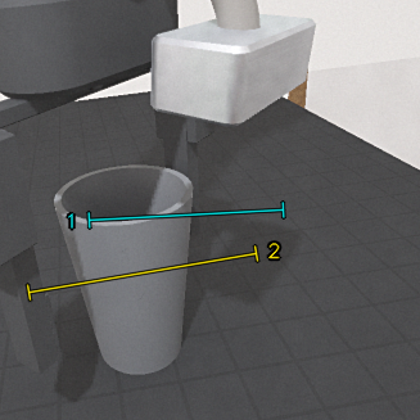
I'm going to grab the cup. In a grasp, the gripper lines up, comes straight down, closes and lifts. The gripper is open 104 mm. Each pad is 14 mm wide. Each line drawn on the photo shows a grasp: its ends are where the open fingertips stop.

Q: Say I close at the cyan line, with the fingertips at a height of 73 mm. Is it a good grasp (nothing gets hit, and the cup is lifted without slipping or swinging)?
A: No
